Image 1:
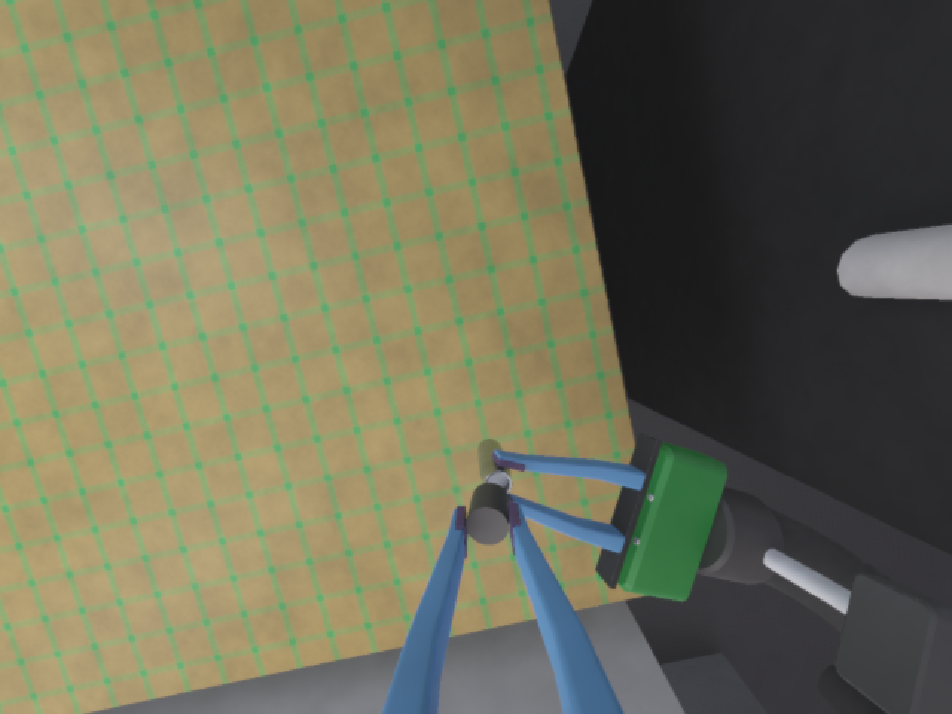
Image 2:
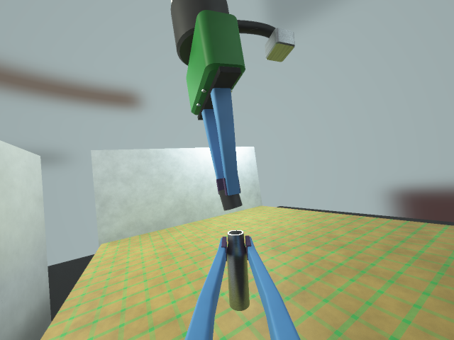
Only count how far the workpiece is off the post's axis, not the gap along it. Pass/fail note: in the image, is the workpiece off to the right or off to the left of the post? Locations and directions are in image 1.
Off to the left

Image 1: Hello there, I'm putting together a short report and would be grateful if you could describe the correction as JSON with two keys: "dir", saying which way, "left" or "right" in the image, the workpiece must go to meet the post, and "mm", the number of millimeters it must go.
{"dir": "right", "mm": 7.0}

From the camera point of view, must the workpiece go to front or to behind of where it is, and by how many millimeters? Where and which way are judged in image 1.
To behind, 2.7 mm

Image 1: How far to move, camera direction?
2.7 mm away from the camera.

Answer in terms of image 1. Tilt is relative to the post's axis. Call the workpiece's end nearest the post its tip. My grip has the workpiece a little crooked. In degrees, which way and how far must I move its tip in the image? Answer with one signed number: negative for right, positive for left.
11°

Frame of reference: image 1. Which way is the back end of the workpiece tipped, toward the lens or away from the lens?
Away from the lens
